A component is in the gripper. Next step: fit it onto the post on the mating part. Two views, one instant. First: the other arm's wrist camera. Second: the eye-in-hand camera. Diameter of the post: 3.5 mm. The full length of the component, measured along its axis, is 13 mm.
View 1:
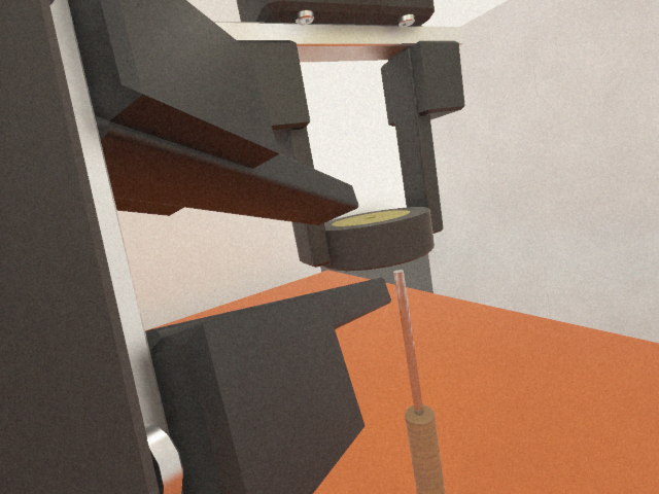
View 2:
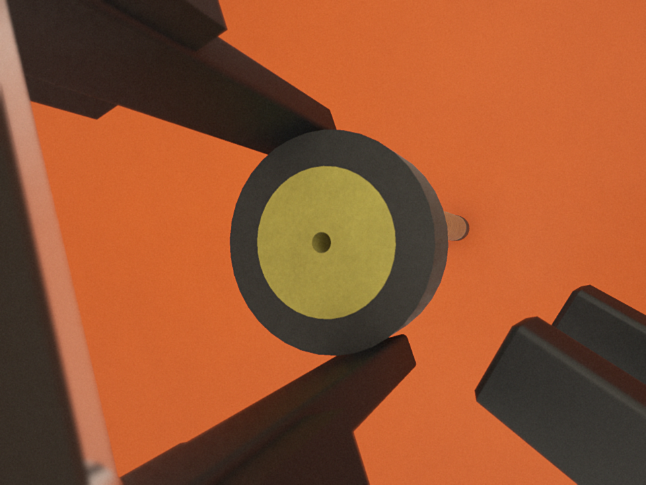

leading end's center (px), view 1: (376, 254)
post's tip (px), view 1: (398, 271)
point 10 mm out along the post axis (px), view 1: (394, 243)
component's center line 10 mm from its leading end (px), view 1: (371, 226)
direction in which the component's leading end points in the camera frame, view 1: [0.17, 0.97, 0.19]
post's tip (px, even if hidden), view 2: (368, 212)
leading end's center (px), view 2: (349, 242)
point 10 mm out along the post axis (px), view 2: (351, 208)
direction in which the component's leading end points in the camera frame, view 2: [0.43, 0.00, 0.90]
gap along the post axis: 7.1 mm
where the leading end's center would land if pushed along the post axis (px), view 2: (361, 242)
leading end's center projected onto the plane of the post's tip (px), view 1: (379, 273)

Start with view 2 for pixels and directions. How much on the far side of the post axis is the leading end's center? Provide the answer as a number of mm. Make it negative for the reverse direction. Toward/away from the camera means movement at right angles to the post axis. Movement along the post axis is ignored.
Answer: 0.9

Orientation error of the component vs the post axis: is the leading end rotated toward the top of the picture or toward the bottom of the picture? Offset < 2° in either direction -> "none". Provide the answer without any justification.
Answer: none
